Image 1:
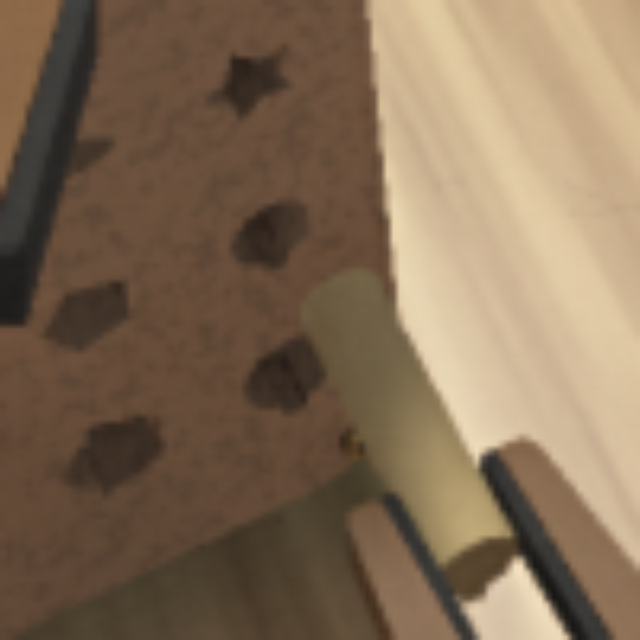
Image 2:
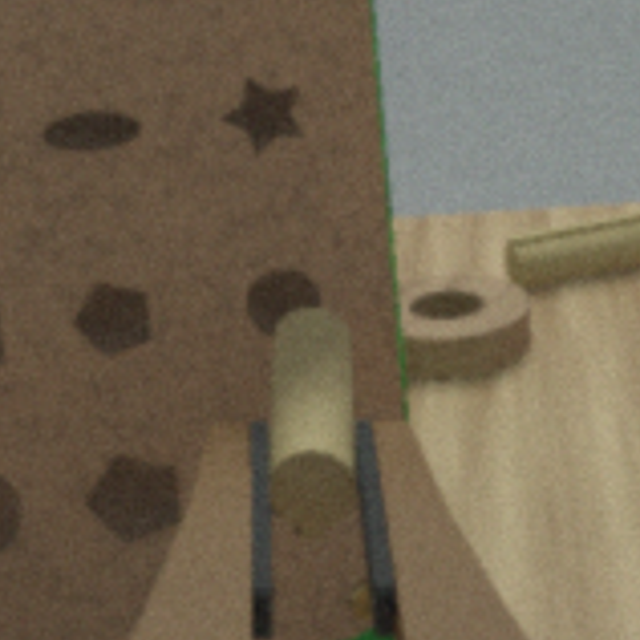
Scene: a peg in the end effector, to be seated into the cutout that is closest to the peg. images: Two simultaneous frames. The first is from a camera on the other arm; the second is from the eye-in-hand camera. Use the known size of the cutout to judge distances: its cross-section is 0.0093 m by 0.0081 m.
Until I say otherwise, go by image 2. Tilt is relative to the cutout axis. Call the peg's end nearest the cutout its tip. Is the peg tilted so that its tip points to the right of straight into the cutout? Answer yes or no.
yes
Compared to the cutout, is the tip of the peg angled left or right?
Right.
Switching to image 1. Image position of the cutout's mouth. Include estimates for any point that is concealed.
[271, 233]
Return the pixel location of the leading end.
[340, 299]
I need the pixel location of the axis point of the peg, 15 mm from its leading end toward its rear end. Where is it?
[408, 432]
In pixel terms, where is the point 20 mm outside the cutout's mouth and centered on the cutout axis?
[365, 396]
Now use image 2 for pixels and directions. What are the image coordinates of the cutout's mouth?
[284, 303]
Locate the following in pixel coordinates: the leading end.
[311, 342]
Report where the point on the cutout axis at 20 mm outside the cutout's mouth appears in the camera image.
[288, 381]
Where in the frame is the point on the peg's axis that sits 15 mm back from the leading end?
[312, 412]
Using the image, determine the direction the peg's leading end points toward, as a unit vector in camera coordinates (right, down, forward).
[0.02, -0.29, 0.96]
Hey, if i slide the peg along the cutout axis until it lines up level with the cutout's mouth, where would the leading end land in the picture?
[309, 308]
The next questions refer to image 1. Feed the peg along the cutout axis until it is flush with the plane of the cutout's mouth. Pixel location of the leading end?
[297, 227]
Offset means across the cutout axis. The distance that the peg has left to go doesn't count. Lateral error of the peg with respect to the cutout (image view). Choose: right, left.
Right
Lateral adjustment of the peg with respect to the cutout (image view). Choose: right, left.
Left
